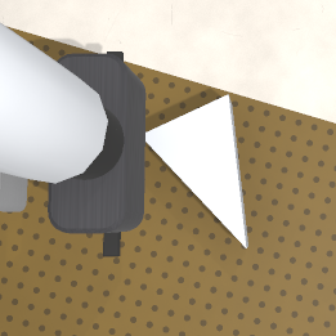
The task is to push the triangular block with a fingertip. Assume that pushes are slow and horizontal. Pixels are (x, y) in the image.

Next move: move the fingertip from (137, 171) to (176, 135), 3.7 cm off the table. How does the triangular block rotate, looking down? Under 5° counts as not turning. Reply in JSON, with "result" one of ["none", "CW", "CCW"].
{"result": "CW"}
